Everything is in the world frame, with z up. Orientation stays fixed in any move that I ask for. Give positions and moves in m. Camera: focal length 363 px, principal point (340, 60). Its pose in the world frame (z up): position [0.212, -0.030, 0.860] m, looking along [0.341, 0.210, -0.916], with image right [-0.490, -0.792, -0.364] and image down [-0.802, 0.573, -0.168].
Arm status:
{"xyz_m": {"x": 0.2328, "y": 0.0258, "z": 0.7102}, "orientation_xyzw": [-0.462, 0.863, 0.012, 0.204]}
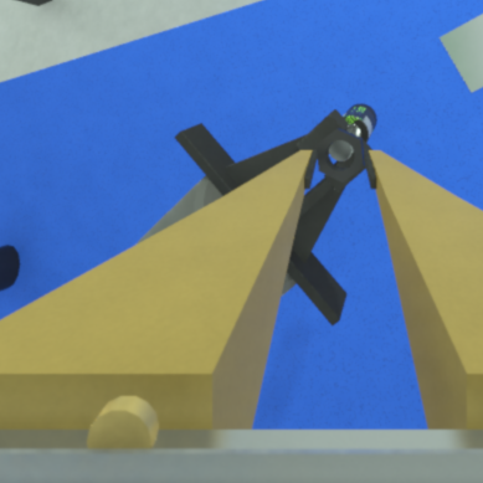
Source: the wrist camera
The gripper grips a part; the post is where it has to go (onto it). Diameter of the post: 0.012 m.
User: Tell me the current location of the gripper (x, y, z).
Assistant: {"x": 0.2328, "y": 0.0258, "z": 0.7102}
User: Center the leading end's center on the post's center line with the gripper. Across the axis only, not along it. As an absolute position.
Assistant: {"x": 0.2340, "y": 0.0281, "z": 0.7106}
